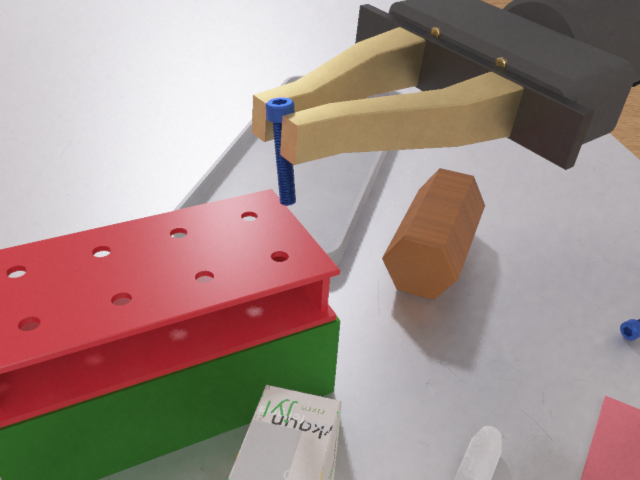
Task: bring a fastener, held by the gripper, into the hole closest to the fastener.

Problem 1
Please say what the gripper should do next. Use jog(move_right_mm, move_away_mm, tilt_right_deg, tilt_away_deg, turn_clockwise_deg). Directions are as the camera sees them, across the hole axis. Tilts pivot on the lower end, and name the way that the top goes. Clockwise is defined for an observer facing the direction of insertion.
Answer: jog(-2.6, -2.0, 5, -4, 0)
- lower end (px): (288, 202)
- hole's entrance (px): (279, 256)
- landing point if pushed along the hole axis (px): (286, 253)
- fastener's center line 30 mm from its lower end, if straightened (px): (289, 124)
